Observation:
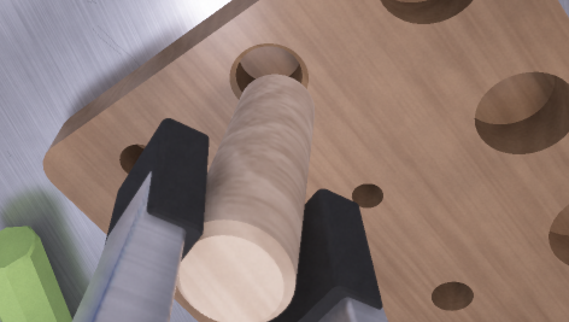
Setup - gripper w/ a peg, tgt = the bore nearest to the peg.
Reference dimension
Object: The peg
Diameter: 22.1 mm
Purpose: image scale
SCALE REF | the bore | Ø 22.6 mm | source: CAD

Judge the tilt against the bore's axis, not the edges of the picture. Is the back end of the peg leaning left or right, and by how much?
Left, 5.8°

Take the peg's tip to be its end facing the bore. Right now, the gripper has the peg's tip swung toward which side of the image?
Right

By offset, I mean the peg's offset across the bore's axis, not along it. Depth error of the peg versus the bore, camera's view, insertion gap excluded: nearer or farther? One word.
nearer

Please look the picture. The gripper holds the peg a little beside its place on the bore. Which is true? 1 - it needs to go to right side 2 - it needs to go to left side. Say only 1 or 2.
2

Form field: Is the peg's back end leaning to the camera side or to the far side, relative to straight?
The back end leans 7.9° to the camera side.
